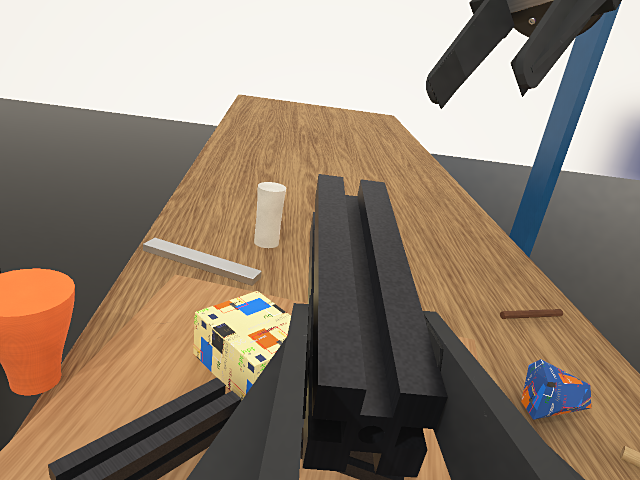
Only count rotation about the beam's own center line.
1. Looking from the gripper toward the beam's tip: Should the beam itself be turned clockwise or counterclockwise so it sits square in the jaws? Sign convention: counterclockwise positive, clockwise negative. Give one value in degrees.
+4.2
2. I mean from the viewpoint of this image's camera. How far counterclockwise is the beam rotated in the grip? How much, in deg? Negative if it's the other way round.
-4.2
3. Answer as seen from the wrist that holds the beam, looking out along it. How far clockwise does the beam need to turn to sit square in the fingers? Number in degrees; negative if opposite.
-4.2
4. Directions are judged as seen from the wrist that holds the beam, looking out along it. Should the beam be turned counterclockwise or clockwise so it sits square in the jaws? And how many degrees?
Counterclockwise, 4.2°
